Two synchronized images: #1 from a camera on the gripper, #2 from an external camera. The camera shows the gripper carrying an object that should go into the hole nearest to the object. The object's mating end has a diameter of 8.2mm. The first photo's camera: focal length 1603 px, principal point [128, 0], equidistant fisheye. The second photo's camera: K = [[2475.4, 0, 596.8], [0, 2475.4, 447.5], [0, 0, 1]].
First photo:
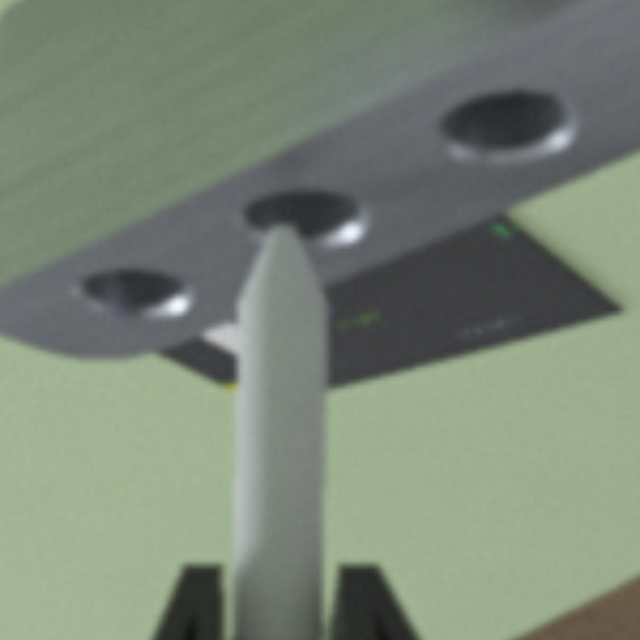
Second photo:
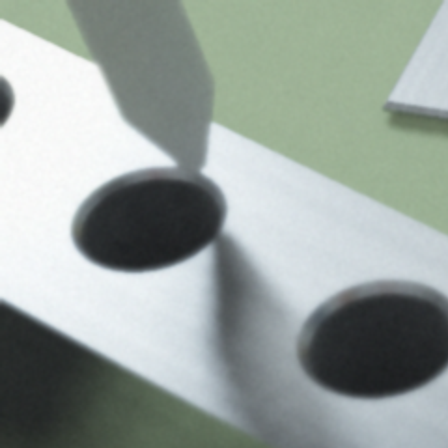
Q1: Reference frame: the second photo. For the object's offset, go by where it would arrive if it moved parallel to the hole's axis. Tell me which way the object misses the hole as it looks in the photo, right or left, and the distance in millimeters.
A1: Right, 5 millimeters

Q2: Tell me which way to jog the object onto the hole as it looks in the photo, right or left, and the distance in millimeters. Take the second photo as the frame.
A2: Left, 5 millimeters

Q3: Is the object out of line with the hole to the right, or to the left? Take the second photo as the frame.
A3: right

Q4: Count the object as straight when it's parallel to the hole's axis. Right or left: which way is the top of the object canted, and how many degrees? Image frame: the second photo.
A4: Left, 7 degrees

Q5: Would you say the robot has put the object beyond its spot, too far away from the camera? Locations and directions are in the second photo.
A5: Yes

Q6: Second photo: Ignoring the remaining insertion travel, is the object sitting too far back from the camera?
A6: Yes.

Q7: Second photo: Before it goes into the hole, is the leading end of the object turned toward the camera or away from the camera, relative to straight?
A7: toward

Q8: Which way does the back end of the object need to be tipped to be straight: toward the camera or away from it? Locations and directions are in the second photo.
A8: The back end needs to be tipped toward the camera.

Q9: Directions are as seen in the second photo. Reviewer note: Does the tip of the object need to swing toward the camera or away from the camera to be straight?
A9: The tip needs to swing 2° away from the camera.
